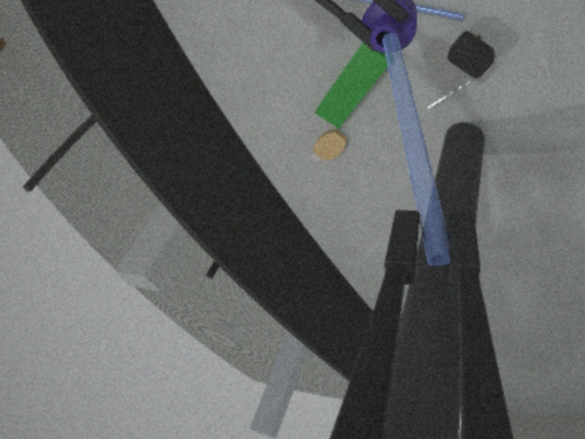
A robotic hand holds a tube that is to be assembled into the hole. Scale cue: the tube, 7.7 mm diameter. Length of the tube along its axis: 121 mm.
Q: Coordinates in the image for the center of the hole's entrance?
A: (384, 39)
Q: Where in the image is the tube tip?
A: (390, 39)
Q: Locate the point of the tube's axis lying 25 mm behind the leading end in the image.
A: (397, 68)
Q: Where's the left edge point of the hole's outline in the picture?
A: (375, 39)
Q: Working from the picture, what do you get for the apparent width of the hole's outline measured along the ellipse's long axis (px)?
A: 17
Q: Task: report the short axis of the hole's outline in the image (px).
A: 16
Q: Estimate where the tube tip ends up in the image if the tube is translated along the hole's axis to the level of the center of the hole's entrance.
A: (391, 37)
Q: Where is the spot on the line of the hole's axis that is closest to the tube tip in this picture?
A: (383, 41)
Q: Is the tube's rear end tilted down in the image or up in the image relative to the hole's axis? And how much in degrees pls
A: 18° down
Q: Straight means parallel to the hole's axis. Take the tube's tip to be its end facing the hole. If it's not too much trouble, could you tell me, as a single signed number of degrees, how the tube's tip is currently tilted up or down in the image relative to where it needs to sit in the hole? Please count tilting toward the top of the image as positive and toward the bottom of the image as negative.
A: +18°
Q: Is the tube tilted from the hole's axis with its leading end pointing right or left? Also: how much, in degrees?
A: 10° left
